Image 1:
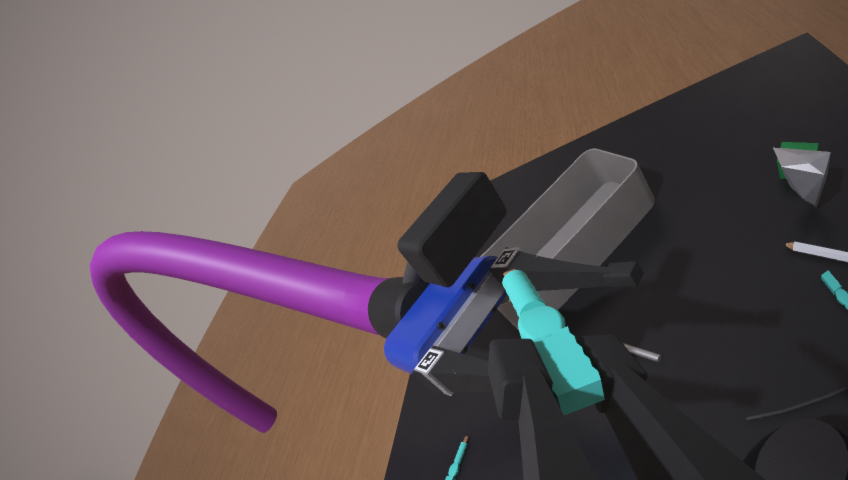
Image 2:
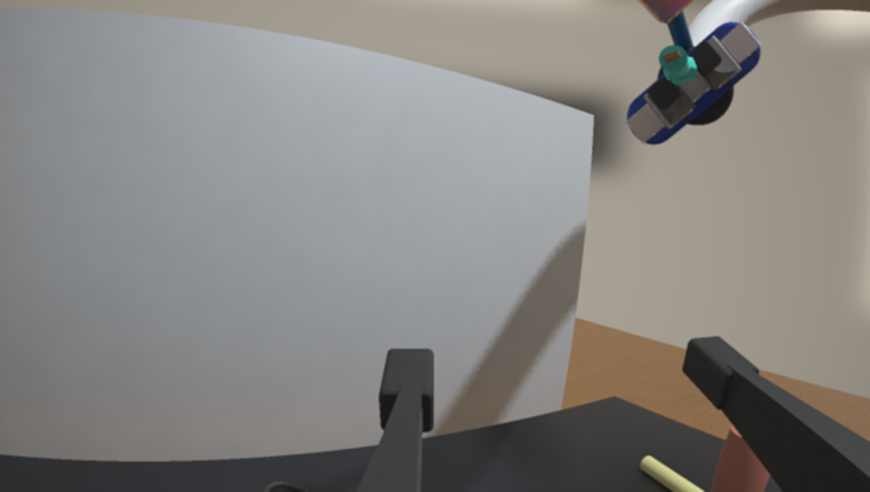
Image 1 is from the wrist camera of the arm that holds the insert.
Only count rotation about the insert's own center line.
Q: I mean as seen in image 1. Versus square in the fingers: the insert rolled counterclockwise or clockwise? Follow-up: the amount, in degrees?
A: Counterclockwise, 20°
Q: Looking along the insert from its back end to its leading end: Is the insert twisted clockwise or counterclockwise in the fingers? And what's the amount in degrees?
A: Counterclockwise, 20°
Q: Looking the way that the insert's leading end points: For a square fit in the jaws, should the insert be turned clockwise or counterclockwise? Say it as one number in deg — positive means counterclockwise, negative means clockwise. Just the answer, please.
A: -20
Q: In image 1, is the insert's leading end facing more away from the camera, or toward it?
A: Away
